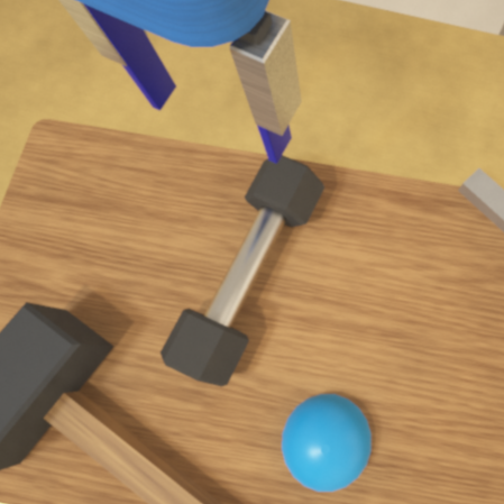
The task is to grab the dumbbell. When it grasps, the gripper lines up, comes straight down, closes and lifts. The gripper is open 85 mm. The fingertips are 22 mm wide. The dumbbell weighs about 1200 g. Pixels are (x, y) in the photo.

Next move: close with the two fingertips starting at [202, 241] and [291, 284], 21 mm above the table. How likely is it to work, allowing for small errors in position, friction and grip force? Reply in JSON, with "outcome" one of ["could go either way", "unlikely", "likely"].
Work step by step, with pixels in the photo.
Way in: clear.
The fingers overlap it by 17 mm from their tips.
Width at the pads: 24 mm
Once gripped, the pads press on it head-on.
Weight: about 1200 g
Center of mass: [246, 265], 3 mm horizontally from the middle of where it's gripped
The pads can hold that.
Answer: {"outcome": "likely"}
